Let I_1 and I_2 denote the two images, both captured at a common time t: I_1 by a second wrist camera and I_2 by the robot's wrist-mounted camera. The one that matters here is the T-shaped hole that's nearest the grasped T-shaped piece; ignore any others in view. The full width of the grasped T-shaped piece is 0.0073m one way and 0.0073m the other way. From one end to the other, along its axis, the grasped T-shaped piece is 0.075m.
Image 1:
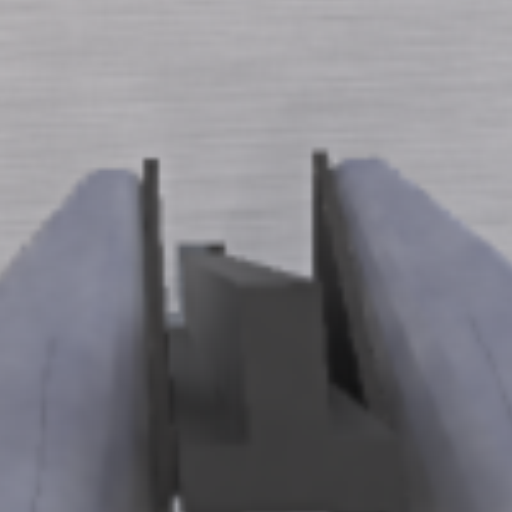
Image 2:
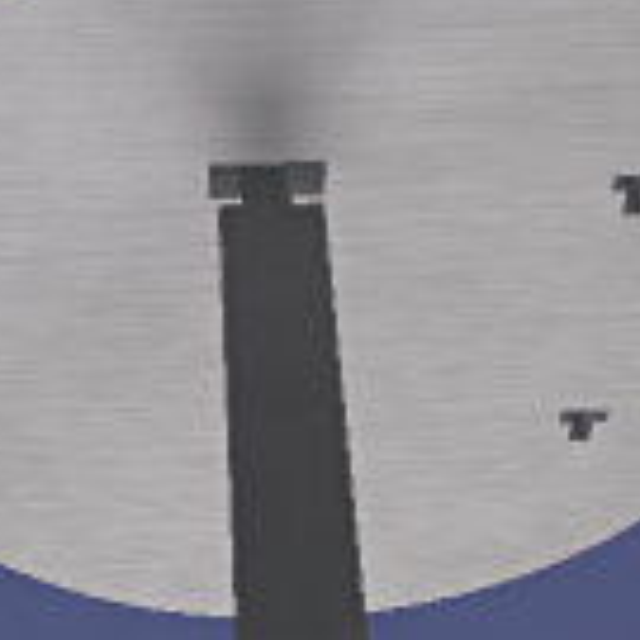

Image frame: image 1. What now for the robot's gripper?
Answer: It's lined up and straight, so guide it straight in.
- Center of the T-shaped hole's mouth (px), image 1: (202, 300)
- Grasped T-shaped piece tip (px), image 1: (203, 304)
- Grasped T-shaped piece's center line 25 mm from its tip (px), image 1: (218, 322)
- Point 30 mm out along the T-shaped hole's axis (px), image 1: (220, 320)
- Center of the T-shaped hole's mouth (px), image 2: (266, 205)
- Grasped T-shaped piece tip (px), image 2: (270, 241)
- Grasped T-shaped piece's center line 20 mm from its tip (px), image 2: (286, 470)
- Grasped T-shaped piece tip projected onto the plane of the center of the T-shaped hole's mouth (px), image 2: (268, 203)
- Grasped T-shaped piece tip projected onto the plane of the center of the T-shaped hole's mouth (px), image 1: (201, 302)
